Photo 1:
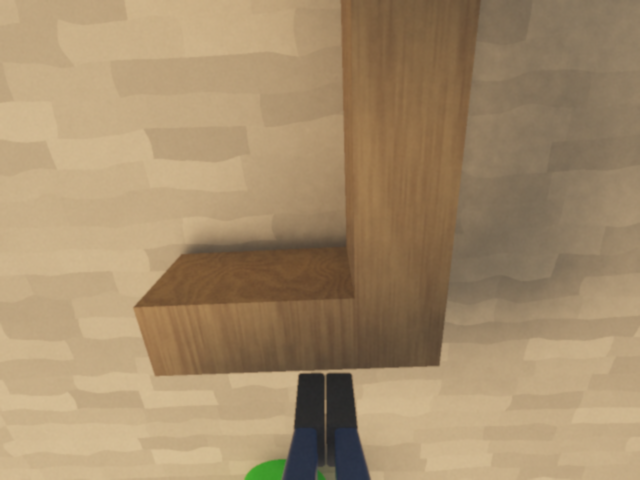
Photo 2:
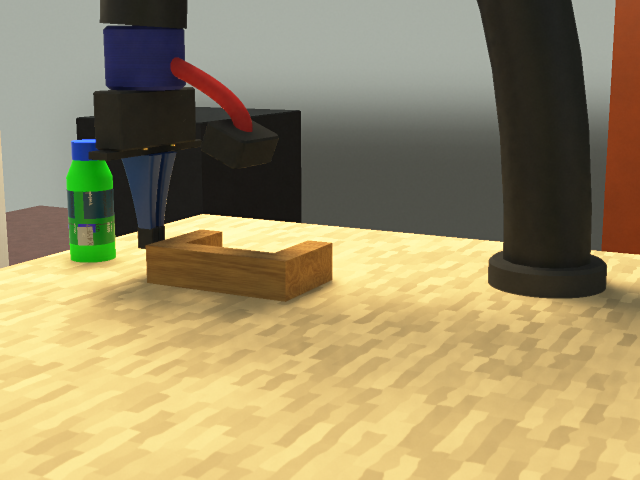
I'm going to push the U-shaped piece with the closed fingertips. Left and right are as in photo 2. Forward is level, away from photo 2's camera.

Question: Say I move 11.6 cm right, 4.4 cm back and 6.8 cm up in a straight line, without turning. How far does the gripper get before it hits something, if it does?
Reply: About 1.2 cm
